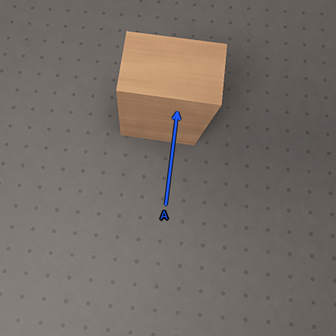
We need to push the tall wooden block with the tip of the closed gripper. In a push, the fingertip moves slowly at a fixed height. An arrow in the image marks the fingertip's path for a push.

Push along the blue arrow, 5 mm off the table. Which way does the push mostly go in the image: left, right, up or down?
up

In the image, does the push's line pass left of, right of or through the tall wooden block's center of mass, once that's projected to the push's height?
Right of it

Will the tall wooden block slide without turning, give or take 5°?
No
